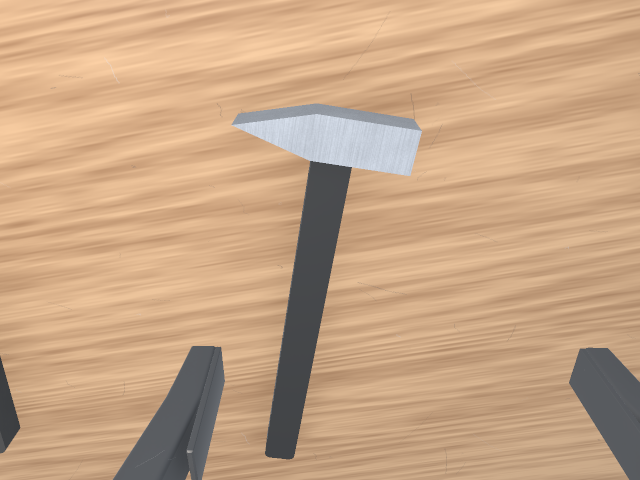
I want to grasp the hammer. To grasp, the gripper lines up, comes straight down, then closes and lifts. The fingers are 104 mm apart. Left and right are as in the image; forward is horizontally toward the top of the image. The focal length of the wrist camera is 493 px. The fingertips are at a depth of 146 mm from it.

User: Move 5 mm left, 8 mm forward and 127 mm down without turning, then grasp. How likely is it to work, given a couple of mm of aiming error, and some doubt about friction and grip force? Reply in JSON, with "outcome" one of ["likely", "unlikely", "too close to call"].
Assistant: {"outcome": "unlikely"}

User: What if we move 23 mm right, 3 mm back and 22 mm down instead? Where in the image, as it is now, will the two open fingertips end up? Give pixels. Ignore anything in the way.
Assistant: [302, 326] and [609, 328]

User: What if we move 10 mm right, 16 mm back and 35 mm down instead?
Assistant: [270, 332] and [547, 333]

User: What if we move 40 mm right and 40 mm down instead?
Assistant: [351, 288] and [632, 290]

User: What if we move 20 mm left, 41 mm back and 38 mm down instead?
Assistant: [199, 378] and [457, 379]
